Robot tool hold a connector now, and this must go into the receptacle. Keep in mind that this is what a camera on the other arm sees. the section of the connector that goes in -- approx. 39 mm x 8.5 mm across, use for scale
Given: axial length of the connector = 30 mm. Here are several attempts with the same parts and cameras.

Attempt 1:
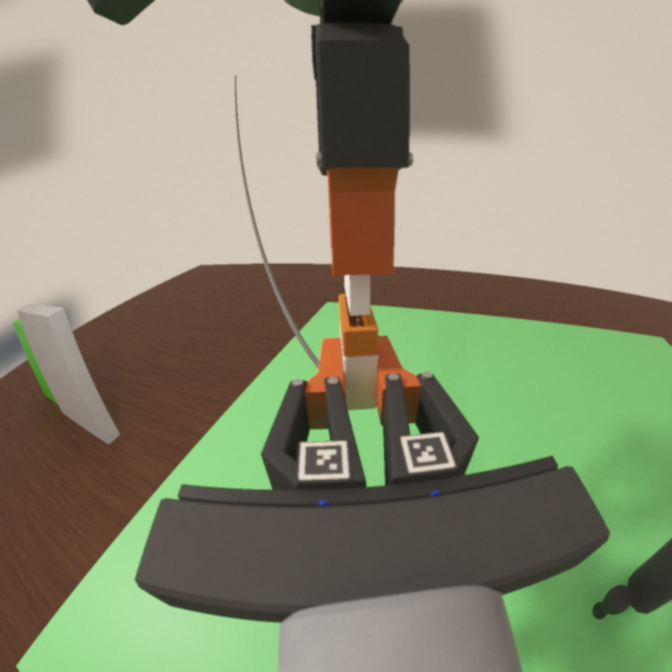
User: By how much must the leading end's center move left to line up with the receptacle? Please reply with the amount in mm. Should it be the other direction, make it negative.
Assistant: 0.0
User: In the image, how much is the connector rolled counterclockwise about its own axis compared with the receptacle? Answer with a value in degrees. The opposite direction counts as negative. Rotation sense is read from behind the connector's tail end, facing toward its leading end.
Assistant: 0
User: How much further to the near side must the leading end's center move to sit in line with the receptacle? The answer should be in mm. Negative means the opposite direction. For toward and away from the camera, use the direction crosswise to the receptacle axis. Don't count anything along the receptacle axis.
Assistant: 0.0
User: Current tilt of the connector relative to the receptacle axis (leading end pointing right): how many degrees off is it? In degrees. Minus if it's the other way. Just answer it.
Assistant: 0
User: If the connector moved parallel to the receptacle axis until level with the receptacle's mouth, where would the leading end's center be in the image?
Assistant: [356, 309]
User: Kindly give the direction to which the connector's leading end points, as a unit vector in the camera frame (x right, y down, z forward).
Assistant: [0.04, 0.89, 0.46]
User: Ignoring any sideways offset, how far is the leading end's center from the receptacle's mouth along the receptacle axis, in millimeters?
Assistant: 5.2 mm

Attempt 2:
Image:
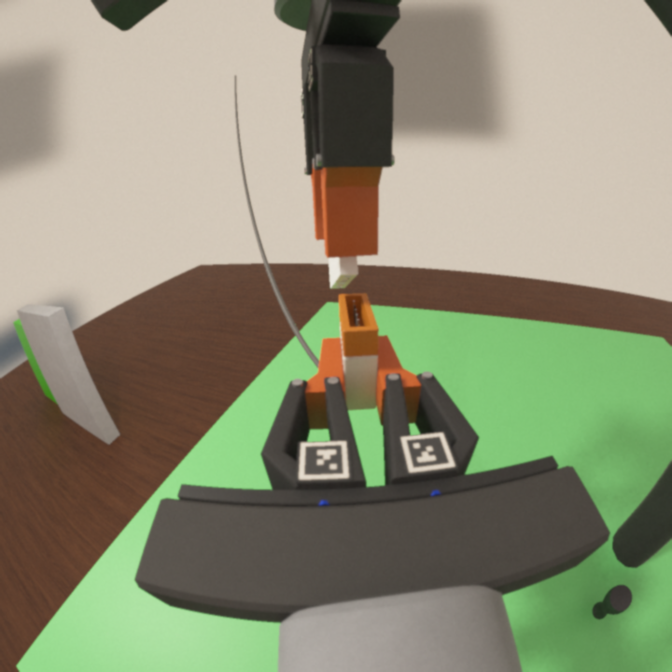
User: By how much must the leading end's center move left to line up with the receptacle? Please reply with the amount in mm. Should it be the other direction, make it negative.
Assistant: -6.4
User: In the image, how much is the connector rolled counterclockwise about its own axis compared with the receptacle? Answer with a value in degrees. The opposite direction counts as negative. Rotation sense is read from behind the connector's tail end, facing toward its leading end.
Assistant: 7
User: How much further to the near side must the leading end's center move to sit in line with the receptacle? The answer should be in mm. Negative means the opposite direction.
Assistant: 15.2
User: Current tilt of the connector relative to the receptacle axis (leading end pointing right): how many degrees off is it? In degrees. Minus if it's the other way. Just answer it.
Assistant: 3
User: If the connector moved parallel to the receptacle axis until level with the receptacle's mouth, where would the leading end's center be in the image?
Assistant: [343, 298]
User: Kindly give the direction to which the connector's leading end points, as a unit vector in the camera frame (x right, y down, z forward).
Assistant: [0.06, 1.00, 0.00]
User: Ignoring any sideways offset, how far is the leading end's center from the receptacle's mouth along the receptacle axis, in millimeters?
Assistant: 9.2 mm

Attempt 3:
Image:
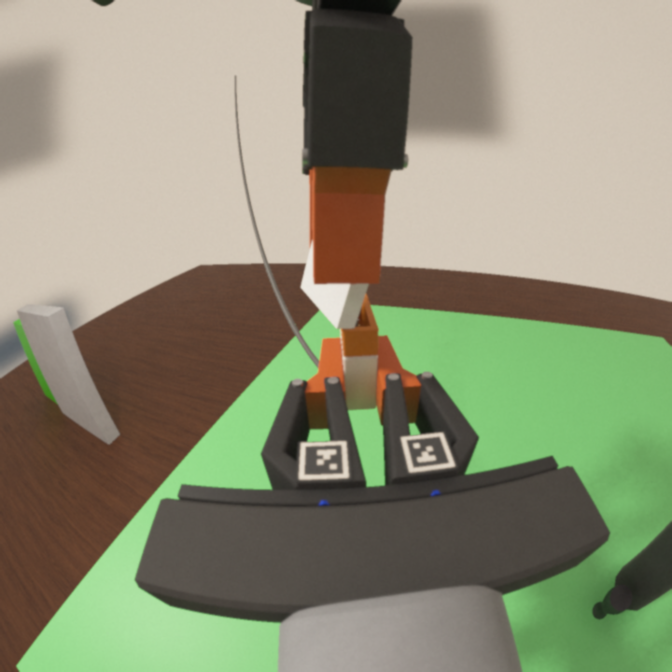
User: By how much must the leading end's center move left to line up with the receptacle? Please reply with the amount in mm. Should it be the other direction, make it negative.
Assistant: -14.6
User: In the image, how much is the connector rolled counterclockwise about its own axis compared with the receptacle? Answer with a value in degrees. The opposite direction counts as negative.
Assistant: 26
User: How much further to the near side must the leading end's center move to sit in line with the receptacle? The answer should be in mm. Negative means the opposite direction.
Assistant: -10.0
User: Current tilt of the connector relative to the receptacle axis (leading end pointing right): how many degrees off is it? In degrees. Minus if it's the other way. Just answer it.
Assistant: -17
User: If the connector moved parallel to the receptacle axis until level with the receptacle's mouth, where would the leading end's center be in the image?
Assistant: [325, 318]
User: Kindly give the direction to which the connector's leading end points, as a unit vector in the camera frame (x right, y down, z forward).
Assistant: [-0.26, 0.84, 0.48]
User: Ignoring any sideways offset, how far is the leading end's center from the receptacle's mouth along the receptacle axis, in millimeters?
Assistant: 6.0 mm

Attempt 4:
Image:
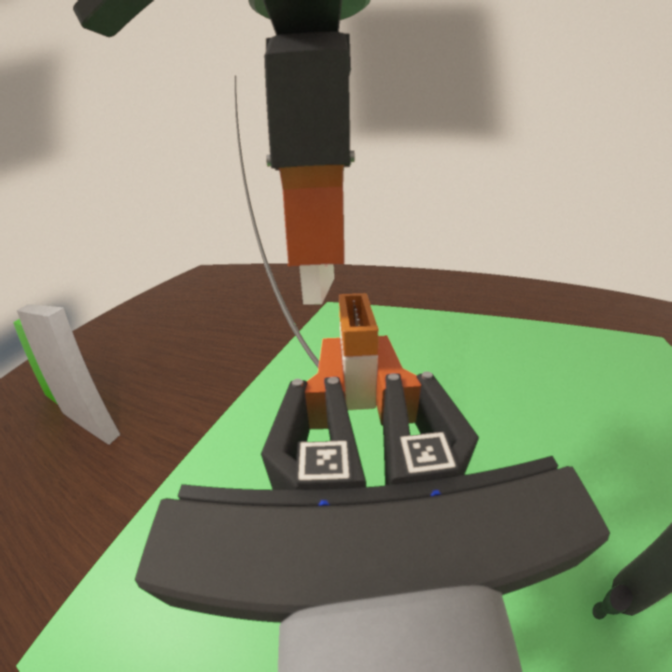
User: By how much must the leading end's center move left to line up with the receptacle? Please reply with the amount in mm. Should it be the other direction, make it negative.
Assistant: -17.4
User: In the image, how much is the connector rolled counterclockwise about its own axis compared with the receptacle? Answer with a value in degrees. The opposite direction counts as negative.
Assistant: -10
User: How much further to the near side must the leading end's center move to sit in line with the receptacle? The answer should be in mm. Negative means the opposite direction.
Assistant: 10.1
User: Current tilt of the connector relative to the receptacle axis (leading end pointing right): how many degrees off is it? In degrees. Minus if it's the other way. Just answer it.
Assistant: 1
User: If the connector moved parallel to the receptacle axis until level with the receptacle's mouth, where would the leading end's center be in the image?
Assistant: [321, 303]
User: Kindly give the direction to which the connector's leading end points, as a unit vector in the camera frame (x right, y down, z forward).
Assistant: [0.06, 0.89, 0.46]
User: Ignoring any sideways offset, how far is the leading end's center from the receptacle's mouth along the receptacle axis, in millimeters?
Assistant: 7.0 mm

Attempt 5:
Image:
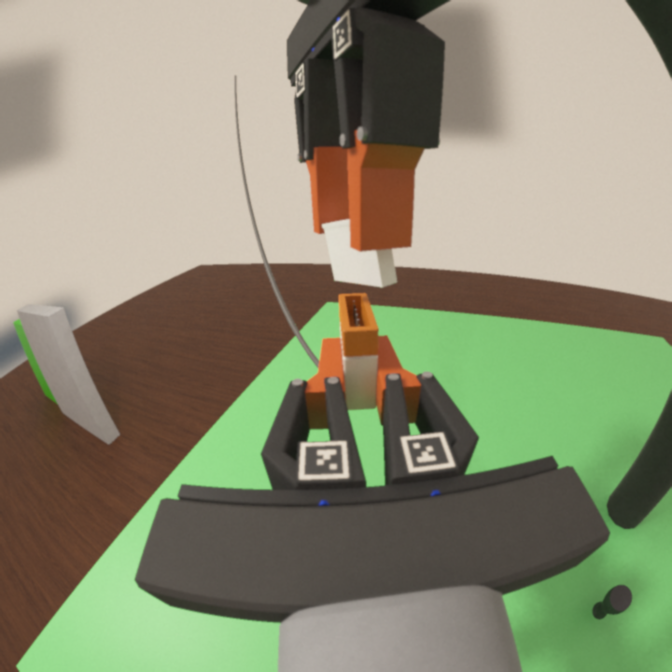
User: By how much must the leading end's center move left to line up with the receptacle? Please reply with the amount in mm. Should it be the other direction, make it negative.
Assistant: 3.5
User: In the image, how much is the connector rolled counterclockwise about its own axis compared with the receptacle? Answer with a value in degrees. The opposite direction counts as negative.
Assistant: 31
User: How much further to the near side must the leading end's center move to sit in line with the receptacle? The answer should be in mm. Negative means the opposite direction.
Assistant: 1.4
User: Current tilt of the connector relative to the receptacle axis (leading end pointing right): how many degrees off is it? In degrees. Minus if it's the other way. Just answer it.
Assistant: 9
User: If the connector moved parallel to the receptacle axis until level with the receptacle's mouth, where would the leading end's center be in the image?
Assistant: [363, 308]
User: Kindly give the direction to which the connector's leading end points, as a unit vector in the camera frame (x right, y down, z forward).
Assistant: [0.19, 0.91, 0.36]
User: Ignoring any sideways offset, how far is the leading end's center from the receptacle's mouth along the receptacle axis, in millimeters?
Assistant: 13.8 mm

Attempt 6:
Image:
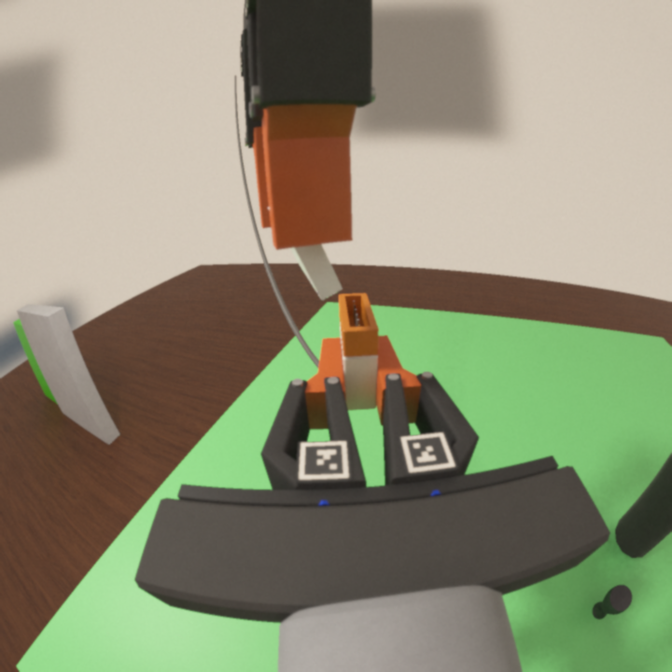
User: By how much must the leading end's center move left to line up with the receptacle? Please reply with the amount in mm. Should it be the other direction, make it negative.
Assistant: -16.6
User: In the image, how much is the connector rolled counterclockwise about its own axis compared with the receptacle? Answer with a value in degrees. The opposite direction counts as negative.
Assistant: 15
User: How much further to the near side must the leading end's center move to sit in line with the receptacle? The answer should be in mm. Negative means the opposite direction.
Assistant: -17.3
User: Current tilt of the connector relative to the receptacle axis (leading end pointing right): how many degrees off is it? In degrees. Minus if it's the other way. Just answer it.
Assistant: 20
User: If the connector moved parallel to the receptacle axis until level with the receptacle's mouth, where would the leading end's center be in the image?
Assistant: [321, 325]
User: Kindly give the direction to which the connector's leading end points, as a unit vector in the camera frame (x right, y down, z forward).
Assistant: [0.37, 0.68, 0.63]
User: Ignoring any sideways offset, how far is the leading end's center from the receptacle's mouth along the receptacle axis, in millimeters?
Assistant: 23.4 mm

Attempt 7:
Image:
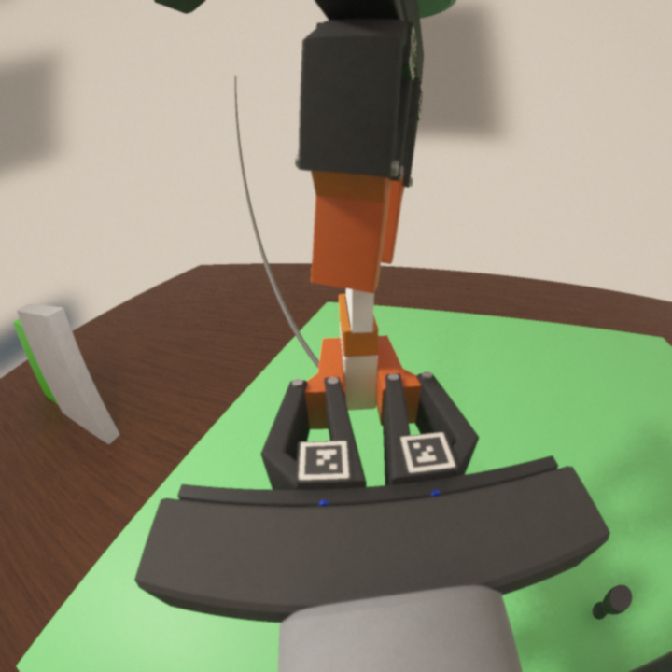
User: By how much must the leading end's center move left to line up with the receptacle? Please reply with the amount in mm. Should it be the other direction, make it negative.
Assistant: 0.8
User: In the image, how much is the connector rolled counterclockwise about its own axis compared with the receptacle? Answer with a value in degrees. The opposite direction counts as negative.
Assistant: 0
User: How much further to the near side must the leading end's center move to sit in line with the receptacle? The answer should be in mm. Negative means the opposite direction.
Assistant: -8.9
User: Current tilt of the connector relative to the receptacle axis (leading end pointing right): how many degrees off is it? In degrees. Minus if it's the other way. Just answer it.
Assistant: -1
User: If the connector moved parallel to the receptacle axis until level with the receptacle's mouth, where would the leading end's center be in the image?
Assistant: [358, 316]
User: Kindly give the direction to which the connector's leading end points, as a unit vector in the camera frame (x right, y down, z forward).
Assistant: [0.02, 0.88, 0.48]
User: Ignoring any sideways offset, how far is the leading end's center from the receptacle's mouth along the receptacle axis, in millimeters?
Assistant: 1.9 mm

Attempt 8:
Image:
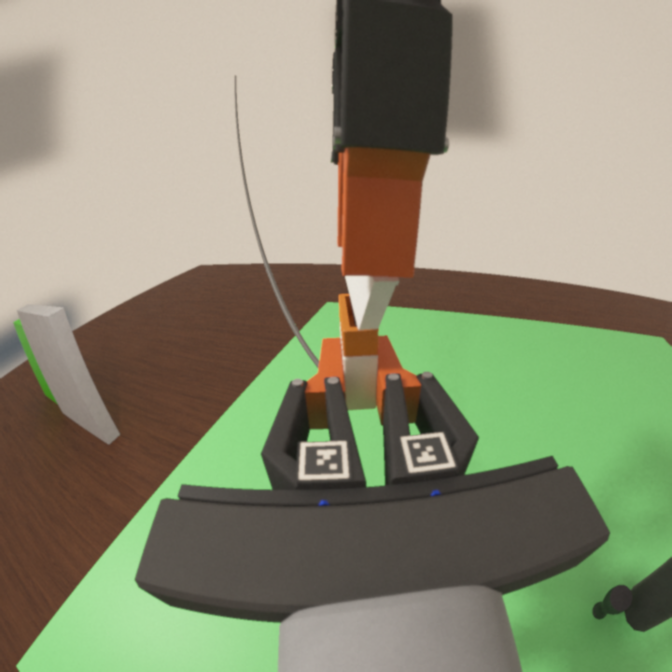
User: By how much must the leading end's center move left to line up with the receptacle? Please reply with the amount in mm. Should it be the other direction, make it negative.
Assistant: 1.3
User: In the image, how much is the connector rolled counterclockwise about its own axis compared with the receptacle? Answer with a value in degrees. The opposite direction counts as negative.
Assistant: 9
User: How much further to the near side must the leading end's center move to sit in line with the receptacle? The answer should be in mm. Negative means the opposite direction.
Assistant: -11.6
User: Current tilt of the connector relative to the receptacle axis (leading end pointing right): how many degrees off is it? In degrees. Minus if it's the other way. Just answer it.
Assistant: -10
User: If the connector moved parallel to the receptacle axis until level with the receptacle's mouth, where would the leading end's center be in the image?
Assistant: [359, 319]
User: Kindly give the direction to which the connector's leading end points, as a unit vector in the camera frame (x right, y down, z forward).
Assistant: [-0.12, 0.54, 0.83]
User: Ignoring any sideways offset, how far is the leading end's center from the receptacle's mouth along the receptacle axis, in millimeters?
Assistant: 12.6 mm
